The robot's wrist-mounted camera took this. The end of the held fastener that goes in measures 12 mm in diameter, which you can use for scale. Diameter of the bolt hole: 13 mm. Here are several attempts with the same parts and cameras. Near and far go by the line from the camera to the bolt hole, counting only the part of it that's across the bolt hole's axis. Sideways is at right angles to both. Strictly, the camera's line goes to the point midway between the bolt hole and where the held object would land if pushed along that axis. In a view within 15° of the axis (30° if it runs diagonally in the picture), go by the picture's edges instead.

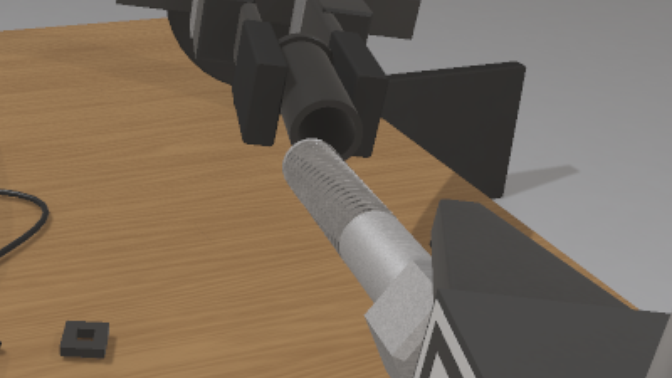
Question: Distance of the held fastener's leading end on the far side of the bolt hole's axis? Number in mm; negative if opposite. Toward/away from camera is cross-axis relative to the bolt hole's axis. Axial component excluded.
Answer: -3.8
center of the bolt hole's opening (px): (326, 133)
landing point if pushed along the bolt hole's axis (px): (296, 128)

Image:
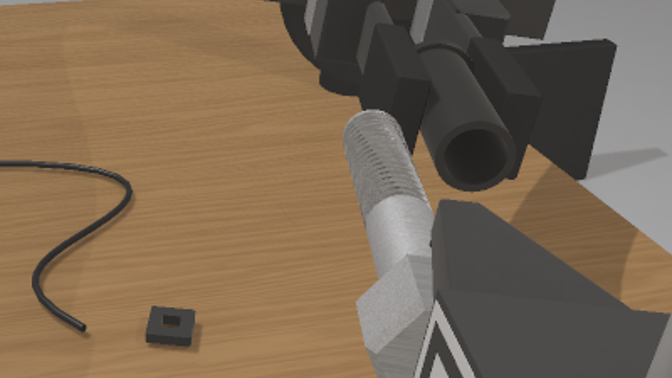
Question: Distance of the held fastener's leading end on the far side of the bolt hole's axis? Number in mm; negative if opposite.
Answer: -14.8
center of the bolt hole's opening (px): (475, 157)
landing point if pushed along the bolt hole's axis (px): (369, 129)

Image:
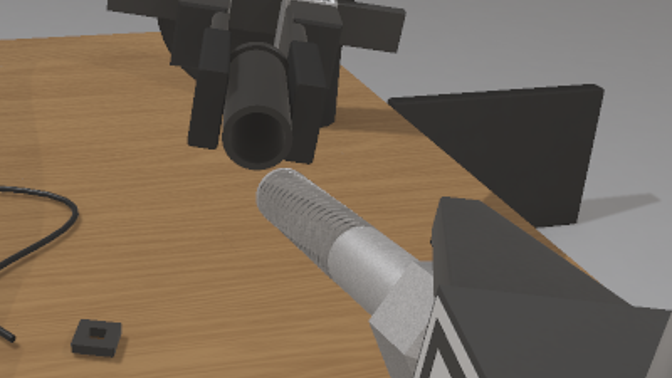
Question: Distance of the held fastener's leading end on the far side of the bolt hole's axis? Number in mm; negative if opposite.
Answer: +1.5
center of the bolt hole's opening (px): (257, 138)
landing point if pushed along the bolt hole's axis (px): (277, 143)

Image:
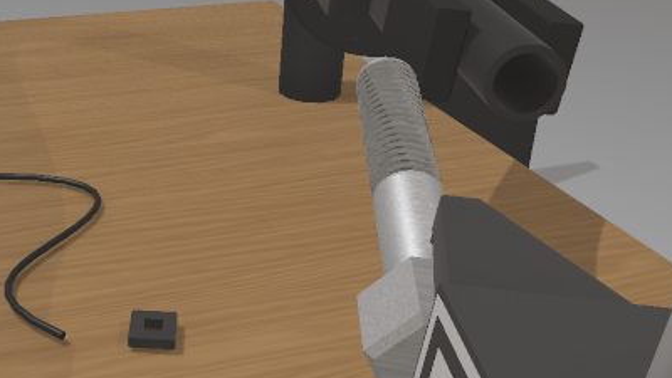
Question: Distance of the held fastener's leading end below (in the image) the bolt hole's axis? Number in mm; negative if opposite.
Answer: -1.1
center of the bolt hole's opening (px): (525, 83)
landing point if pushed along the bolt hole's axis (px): (383, 78)

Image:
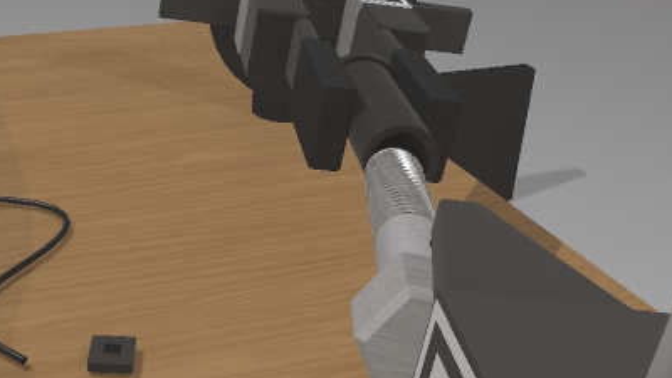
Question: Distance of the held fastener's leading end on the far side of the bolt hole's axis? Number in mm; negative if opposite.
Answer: -2.5
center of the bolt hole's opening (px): (401, 160)
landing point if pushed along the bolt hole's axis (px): (384, 157)

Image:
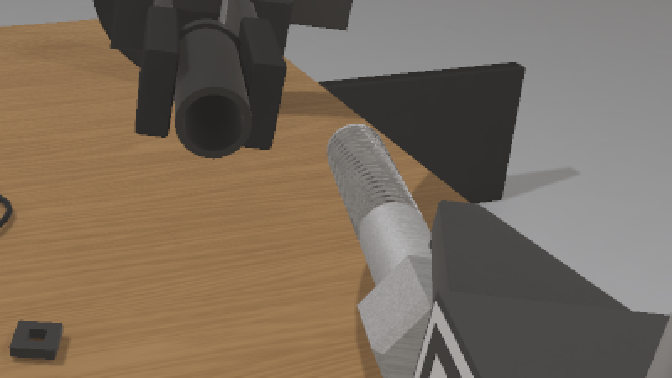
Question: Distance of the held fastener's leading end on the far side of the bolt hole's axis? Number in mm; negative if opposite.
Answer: +11.1
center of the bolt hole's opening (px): (213, 123)
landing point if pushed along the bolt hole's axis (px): (347, 134)

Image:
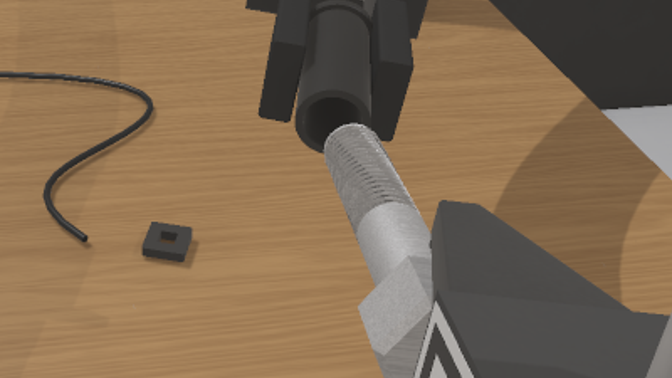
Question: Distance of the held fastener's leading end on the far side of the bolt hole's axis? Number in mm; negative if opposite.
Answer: -0.9
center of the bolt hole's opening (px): (332, 123)
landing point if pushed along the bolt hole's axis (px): (351, 120)

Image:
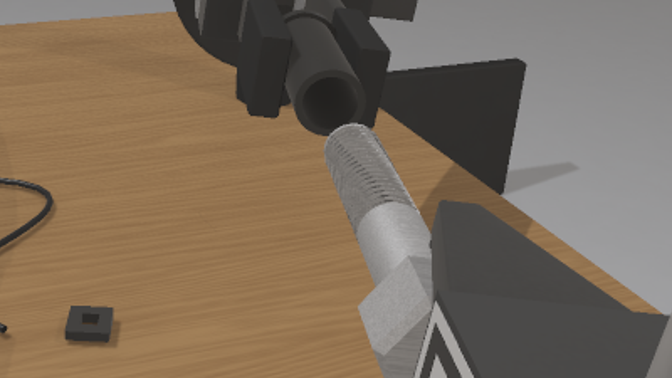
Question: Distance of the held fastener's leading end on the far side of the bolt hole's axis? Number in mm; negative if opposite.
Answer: 0.0
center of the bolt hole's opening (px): (330, 103)
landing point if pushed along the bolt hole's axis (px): (330, 103)
